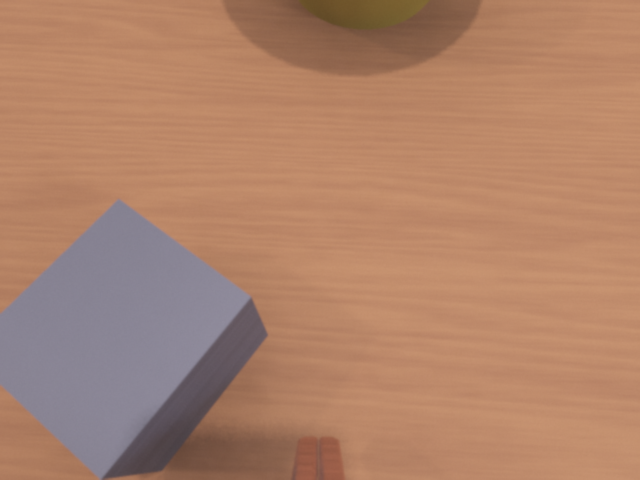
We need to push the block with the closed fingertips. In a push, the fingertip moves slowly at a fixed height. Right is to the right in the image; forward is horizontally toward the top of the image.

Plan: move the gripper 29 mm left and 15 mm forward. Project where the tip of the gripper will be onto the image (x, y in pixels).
(186, 369)

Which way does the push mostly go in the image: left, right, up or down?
left

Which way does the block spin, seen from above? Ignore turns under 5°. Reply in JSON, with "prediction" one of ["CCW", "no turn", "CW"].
{"prediction": "no turn"}
